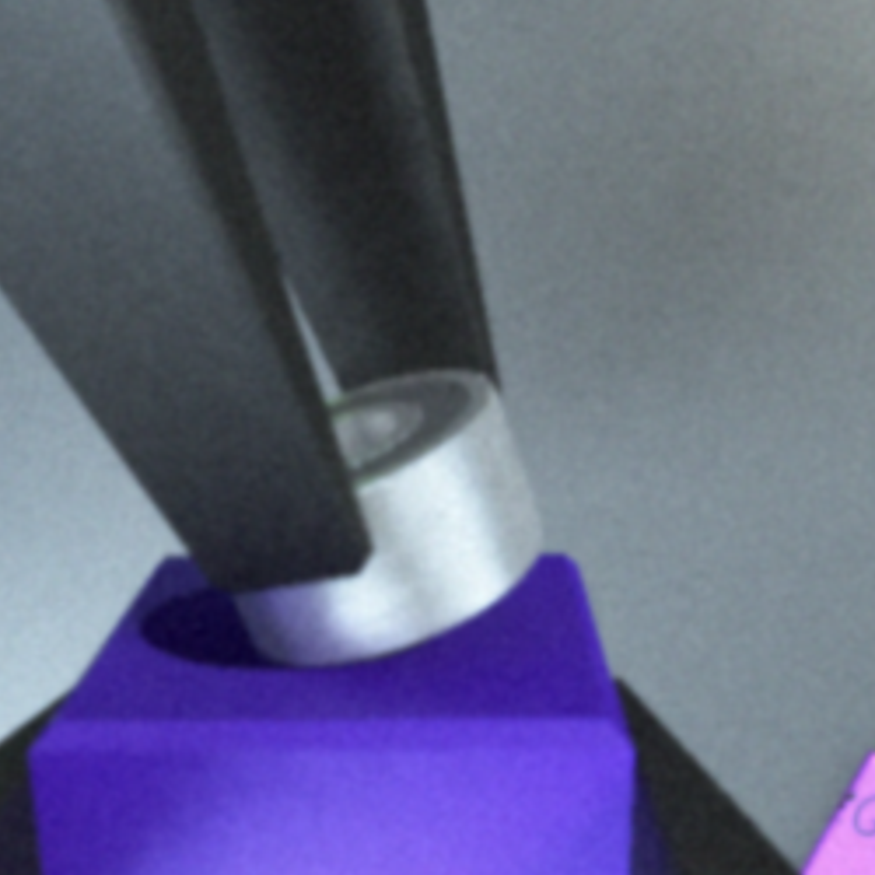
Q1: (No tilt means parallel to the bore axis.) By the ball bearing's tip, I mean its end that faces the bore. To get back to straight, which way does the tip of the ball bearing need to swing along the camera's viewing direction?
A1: Toward the camera
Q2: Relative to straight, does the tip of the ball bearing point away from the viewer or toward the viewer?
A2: away
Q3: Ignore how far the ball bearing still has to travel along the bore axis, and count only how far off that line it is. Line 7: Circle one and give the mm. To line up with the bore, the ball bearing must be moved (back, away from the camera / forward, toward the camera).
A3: Back, away from the camera, 6 mm
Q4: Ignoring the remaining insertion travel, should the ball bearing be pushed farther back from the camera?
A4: Yes.
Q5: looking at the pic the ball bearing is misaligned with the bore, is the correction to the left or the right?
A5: to the left
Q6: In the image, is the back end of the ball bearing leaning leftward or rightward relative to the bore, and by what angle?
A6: Leftward, 20°
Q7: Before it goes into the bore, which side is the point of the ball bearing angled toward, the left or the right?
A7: It's angled toward the right.
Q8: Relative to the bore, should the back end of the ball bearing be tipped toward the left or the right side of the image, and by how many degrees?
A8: Toward the right side, 20 degrees
